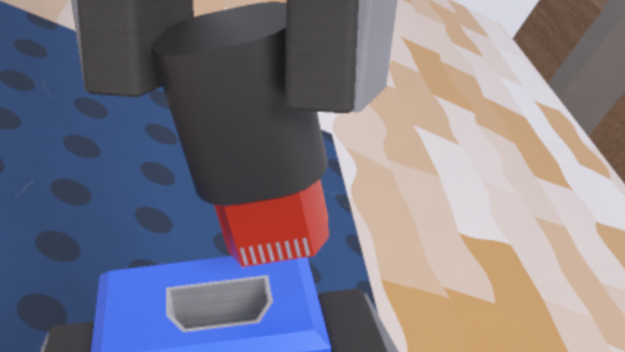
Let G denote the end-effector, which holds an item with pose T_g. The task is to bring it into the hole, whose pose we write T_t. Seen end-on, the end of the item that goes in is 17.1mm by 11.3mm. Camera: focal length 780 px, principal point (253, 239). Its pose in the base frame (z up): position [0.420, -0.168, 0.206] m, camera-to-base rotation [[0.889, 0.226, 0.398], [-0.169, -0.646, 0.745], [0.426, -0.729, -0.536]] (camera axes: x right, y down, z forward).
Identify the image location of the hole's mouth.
(219, 303)
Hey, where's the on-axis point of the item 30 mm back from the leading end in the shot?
(236, 80)
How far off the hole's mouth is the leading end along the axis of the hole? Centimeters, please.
1.16 cm
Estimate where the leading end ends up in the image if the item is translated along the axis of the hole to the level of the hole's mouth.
(282, 296)
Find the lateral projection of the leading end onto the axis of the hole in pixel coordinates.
(211, 250)
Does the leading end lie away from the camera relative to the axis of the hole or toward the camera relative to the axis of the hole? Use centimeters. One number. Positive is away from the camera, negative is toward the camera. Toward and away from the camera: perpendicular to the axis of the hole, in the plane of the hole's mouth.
0.02
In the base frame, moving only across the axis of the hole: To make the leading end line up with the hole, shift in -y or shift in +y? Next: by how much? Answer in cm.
+y, 0.08 cm
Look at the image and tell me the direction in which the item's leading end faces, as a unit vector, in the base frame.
[0.60, -0.14, -0.79]
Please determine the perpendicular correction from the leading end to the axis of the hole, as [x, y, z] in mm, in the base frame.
[-9.9, 0.8, -5.6]
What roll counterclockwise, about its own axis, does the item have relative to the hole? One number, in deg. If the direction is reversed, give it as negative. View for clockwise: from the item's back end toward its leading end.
-8
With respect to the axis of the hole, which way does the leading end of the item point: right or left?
Right
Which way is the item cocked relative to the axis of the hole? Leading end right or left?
Right
